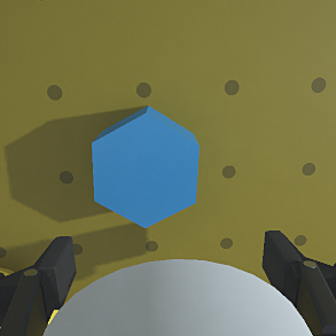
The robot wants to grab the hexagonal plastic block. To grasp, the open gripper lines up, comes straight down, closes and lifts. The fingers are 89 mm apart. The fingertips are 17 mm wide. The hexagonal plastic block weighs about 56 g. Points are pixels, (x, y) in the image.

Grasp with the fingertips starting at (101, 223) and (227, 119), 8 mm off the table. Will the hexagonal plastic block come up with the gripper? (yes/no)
yes
